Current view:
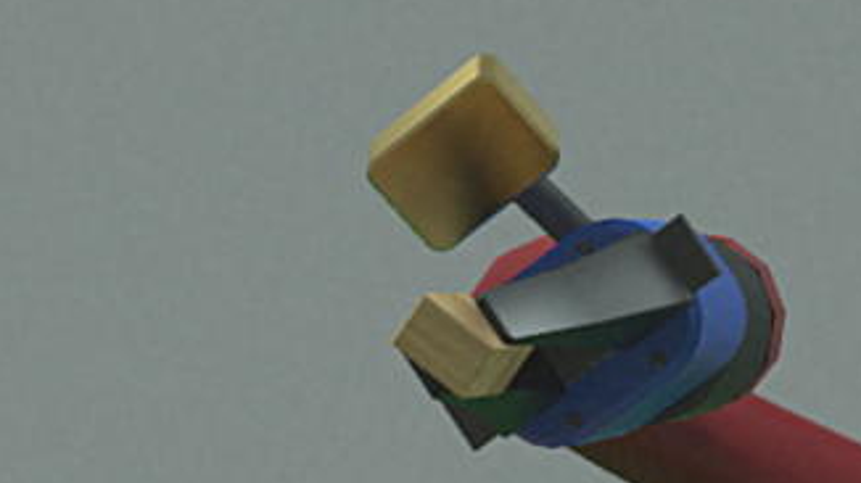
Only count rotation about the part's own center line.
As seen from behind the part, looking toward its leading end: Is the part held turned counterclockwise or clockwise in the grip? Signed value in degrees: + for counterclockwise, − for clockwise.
-18.7
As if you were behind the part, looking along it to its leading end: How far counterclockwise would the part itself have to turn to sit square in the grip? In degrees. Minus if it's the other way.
+18.7
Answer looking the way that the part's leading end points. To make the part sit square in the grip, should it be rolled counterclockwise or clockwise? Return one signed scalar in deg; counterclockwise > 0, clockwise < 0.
+18.7
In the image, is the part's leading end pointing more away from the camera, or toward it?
toward
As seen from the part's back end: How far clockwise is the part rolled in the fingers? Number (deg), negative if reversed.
+18.7
